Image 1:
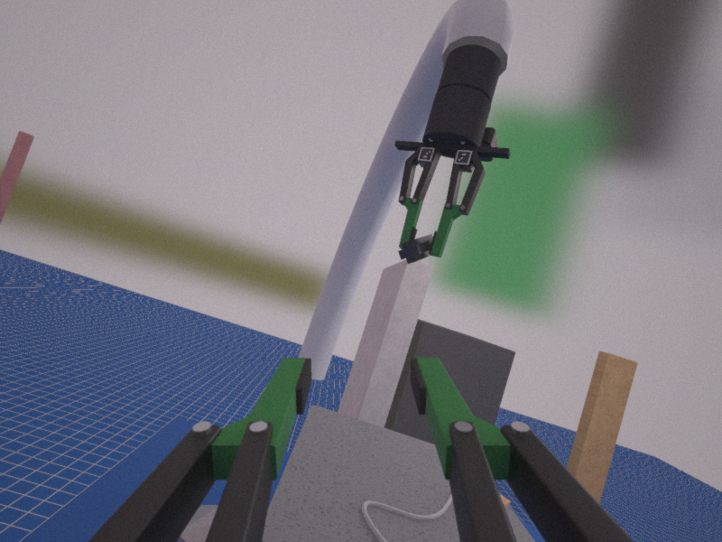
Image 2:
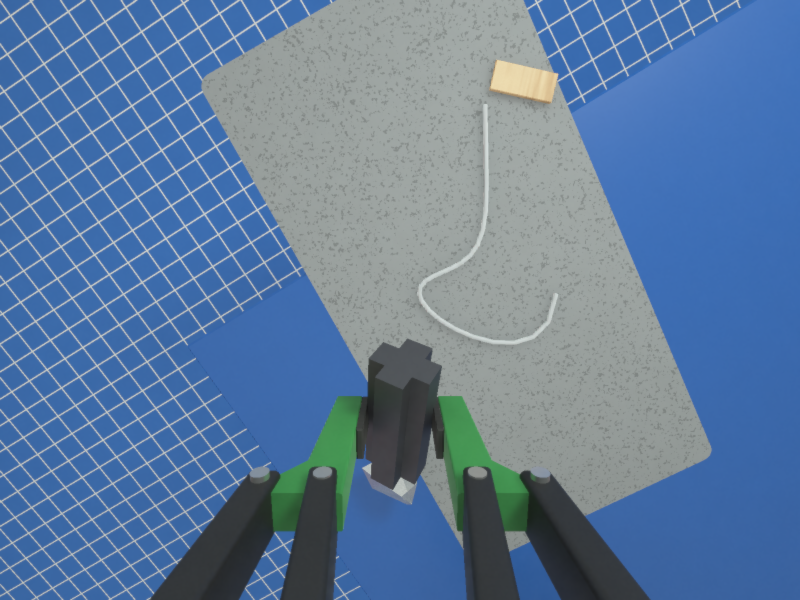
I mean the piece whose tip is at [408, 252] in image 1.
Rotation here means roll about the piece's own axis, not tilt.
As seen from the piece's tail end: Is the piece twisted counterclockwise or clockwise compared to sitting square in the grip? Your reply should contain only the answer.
Clockwise
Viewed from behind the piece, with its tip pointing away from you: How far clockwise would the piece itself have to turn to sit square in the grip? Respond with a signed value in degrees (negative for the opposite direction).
-28
